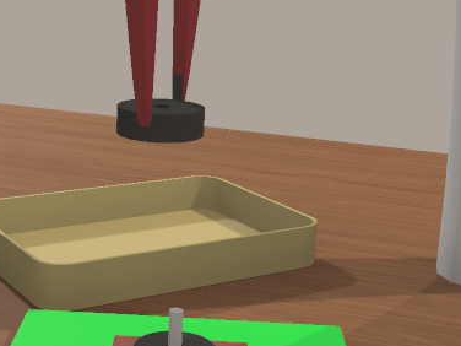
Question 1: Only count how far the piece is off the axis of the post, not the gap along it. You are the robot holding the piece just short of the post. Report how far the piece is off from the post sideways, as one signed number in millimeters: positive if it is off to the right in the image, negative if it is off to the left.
-10.6 mm
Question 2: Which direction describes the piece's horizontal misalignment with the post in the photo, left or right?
Left
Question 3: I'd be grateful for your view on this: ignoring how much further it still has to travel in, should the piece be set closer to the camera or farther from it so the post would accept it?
closer
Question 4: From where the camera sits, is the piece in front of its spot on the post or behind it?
behind
